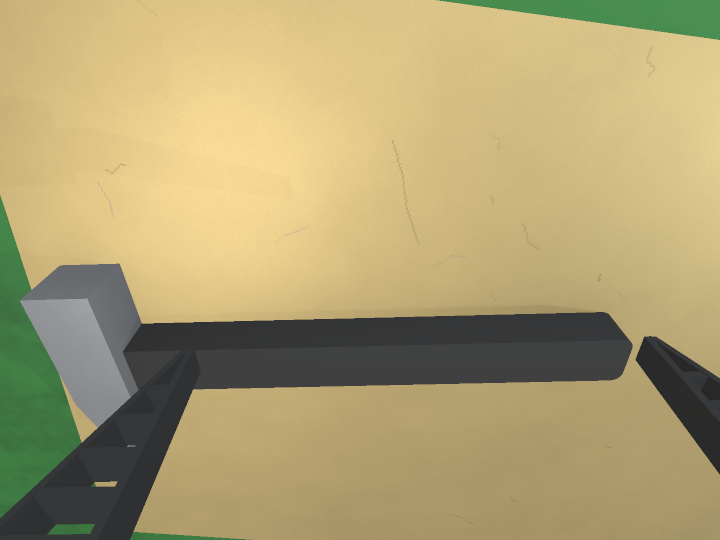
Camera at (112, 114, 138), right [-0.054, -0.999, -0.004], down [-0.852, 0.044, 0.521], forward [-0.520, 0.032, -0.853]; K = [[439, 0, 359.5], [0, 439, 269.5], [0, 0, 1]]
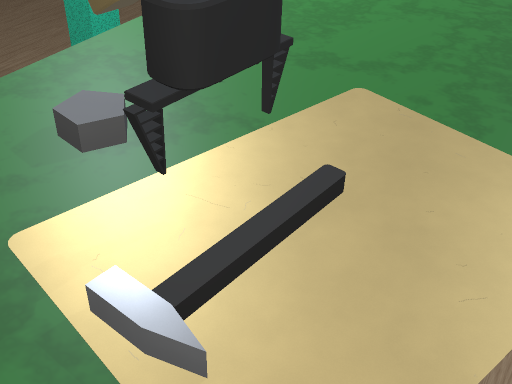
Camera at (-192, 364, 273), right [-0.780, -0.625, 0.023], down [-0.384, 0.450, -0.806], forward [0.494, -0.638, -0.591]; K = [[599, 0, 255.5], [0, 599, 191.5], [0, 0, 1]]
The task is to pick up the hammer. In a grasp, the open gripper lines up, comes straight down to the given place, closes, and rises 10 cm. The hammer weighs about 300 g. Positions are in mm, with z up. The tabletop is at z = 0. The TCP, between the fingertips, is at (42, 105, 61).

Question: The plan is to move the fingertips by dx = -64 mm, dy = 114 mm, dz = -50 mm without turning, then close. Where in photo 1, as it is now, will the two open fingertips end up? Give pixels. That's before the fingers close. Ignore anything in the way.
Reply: (4, 399) and (247, 394)

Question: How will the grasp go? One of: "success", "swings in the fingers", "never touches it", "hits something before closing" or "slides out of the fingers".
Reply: success

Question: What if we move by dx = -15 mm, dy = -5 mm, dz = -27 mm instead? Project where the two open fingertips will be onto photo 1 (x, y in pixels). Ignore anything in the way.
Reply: (255, 335) and (594, 326)

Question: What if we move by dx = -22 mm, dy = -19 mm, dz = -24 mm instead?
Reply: (300, 356) and (638, 347)

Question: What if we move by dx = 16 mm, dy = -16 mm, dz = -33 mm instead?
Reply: (277, 232) and (648, 220)

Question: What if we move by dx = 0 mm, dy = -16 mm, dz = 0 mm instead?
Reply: (266, 357) and (712, 345)

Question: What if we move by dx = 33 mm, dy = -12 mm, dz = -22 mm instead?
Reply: (241, 188) and (680, 173)
